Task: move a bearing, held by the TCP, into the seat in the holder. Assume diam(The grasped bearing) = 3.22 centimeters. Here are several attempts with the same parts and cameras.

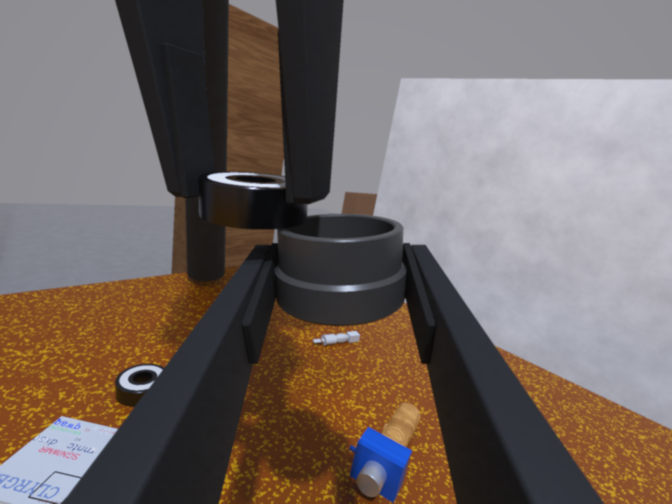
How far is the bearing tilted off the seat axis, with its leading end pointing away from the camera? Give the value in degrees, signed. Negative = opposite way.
3
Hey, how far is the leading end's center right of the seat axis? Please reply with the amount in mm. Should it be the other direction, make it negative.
-25.9
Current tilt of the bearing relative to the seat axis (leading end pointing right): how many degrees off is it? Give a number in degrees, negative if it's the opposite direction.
-5
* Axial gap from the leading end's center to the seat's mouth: 2.3 mm

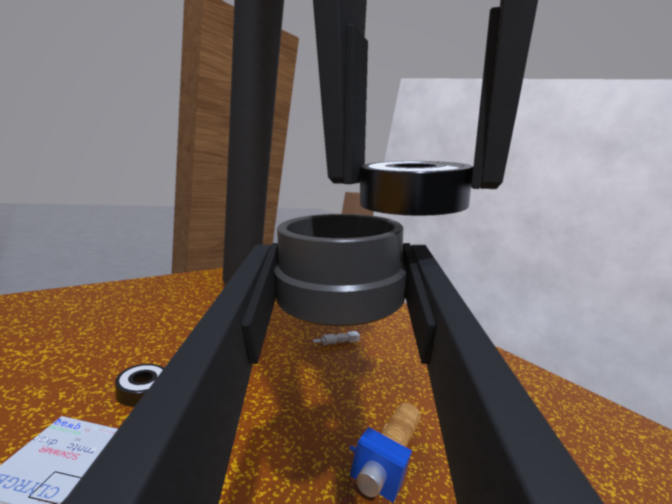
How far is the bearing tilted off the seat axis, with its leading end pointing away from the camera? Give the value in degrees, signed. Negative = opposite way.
3
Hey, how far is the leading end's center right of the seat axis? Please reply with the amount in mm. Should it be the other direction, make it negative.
21.8
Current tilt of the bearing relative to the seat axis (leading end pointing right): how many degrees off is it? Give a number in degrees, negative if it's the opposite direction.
1
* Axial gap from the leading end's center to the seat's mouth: 6.3 mm

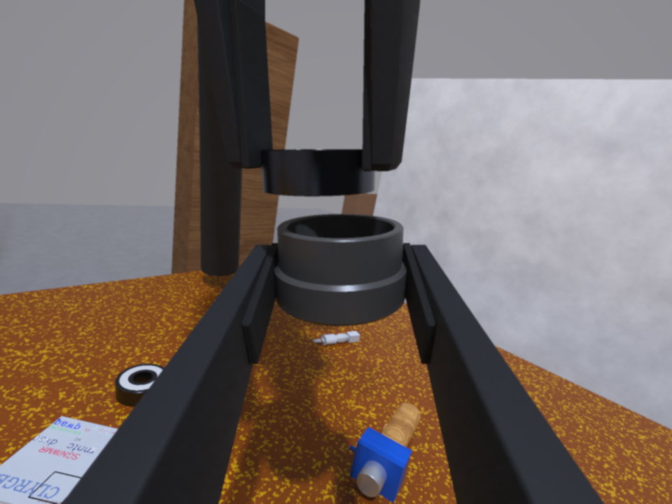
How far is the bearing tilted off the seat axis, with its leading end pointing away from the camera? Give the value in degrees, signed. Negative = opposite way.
0
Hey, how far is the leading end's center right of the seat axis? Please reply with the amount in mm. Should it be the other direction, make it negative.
-6.1
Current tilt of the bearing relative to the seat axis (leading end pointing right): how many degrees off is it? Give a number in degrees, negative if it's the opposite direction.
0
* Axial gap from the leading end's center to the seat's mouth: 10.8 mm

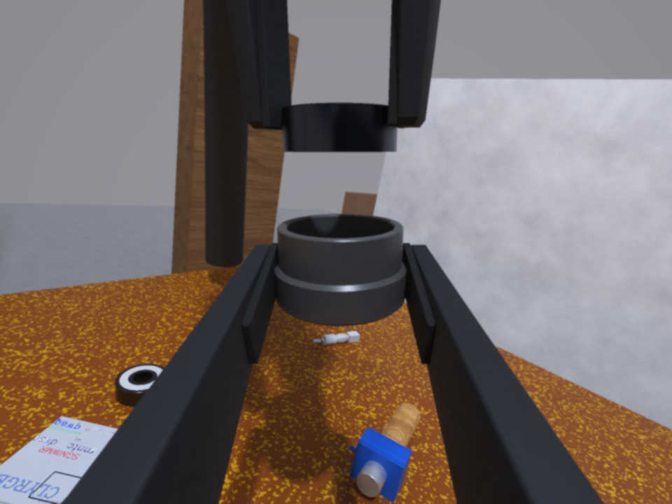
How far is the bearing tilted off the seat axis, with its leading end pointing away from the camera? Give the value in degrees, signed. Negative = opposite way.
0
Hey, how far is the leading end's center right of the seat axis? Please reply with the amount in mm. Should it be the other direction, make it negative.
0.0
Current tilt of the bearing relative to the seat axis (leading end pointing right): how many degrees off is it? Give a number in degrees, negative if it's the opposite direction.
0
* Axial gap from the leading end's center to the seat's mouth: 21.4 mm
